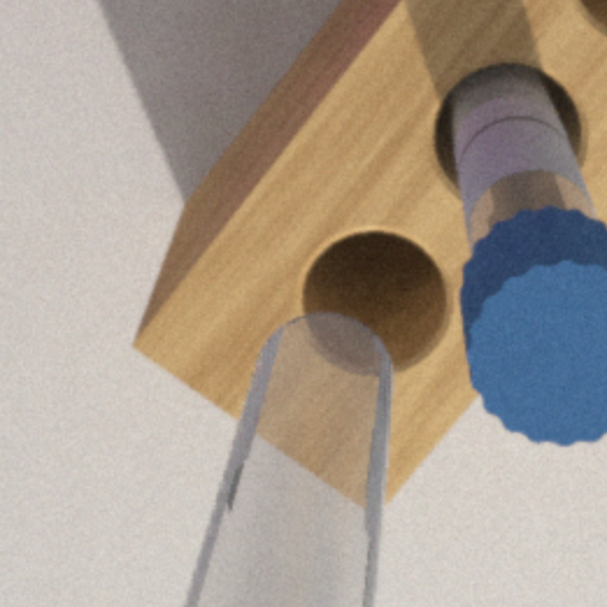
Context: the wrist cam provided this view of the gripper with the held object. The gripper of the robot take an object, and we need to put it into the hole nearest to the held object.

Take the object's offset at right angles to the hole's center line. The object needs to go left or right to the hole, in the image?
Right
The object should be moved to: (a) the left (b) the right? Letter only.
b
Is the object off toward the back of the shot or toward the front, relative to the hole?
Toward the front
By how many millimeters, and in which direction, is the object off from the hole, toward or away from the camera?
9 mm toward the camera
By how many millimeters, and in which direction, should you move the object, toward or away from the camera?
9 mm away from the camera
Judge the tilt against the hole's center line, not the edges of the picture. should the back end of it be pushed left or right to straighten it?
right
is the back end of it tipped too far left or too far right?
left
